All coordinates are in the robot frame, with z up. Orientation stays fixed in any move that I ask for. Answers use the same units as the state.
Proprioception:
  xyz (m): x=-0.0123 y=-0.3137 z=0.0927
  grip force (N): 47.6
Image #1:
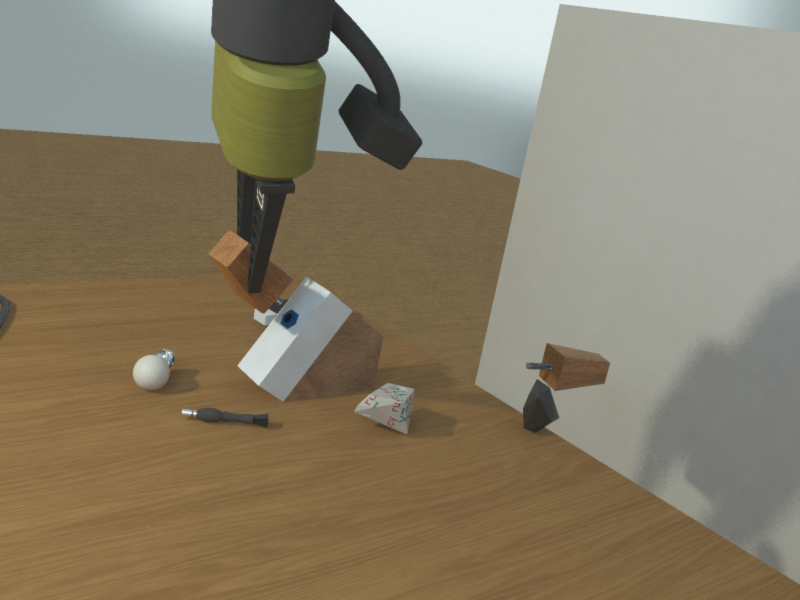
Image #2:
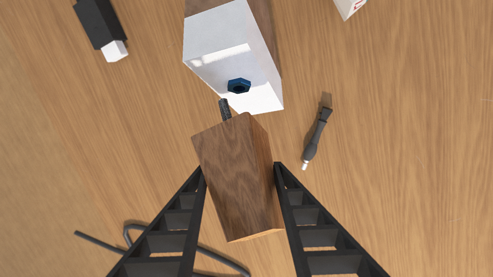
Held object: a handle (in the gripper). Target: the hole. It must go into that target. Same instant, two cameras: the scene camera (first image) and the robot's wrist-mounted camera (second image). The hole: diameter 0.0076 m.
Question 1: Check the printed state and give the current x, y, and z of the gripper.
x=-0.0123 y=-0.3137 z=0.0927
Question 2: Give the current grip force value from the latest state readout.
47.6 N
